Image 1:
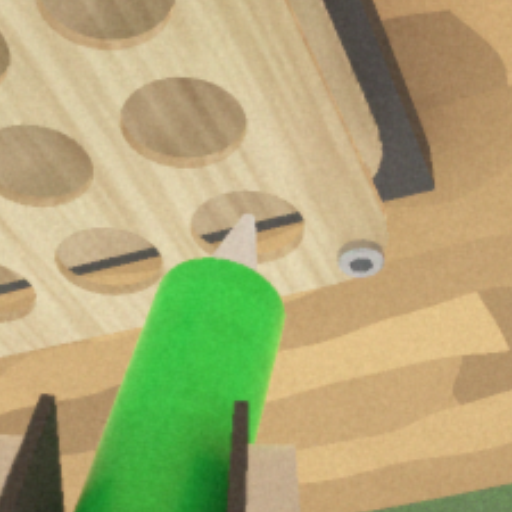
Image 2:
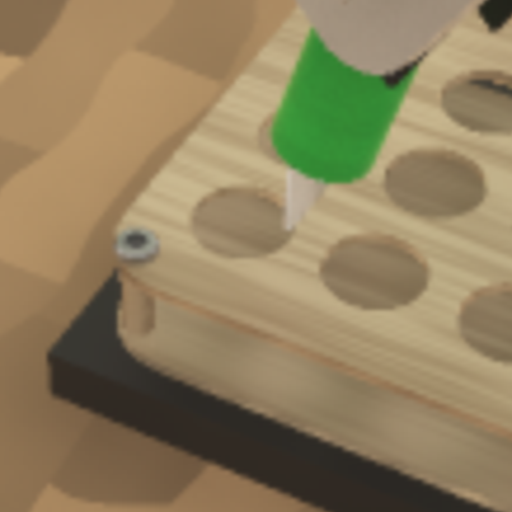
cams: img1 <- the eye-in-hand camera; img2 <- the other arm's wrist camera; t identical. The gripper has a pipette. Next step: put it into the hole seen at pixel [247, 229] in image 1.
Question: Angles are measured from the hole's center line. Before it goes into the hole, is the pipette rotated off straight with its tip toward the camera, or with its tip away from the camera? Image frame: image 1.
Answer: It's rotated with its tip away from the camera.

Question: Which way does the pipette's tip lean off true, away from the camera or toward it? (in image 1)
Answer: Away

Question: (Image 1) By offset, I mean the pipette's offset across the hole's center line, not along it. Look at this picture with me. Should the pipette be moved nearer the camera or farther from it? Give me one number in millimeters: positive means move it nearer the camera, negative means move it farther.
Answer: -10 mm

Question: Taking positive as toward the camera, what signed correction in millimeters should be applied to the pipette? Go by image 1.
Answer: -10 mm

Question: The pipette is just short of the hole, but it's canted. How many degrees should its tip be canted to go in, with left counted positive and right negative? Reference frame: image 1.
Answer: +10°
